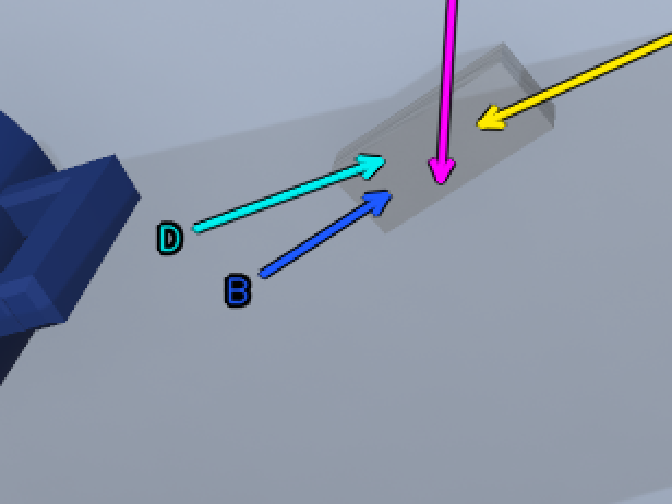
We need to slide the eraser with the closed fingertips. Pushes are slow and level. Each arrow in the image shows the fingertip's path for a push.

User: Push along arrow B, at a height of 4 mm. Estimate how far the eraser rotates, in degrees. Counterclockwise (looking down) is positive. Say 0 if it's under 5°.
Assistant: 0
